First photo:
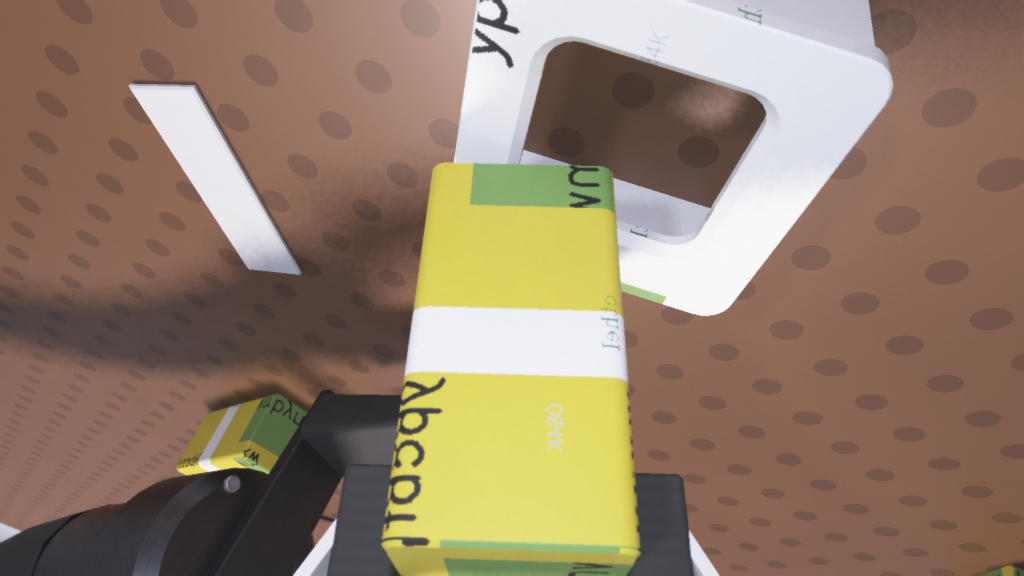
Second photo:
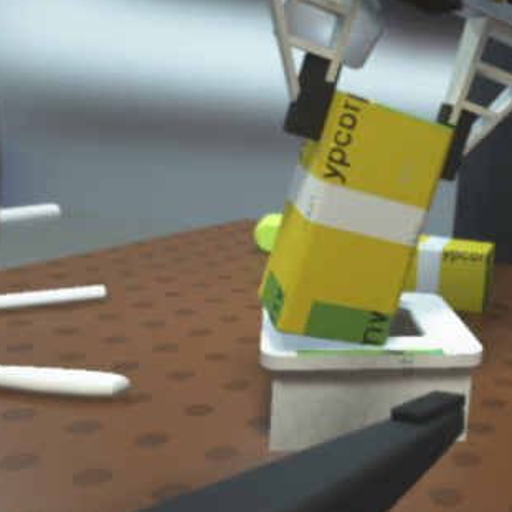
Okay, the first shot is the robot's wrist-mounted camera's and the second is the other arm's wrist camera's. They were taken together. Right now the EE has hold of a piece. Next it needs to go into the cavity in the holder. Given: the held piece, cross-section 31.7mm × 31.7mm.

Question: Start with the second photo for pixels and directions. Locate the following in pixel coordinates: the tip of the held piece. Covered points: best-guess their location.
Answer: [320, 320]

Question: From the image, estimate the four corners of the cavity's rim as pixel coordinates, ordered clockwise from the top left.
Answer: [301, 300], [409, 301], [431, 334], [306, 334]

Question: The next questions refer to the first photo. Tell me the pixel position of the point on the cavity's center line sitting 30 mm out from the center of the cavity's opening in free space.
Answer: [597, 294]

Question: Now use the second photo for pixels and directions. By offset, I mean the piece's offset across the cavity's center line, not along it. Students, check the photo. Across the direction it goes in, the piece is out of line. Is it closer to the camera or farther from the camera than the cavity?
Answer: Closer

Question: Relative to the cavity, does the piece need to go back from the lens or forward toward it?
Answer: Back from the lens, 19 mm.

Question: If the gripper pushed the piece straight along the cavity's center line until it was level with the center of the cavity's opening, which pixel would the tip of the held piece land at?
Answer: [319, 334]

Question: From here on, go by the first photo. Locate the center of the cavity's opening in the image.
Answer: [626, 162]

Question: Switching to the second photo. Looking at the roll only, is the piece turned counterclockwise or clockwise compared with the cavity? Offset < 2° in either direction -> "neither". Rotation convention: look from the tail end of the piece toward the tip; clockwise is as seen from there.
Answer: Counterclockwise

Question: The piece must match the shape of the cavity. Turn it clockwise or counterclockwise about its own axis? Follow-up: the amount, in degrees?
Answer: Clockwise, 10°

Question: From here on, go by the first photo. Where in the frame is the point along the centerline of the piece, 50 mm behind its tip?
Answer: [513, 478]

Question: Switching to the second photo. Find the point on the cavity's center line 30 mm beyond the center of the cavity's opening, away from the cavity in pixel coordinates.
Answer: [370, 224]

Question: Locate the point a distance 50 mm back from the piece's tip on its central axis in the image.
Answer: [371, 154]

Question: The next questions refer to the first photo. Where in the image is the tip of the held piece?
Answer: [521, 221]

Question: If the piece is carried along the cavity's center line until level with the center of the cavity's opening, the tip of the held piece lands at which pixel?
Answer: [526, 206]

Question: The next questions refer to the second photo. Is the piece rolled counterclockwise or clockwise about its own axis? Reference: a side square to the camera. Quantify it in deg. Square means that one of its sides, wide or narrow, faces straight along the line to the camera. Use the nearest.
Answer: Counterclockwise, 18°

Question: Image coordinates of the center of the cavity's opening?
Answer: [363, 316]
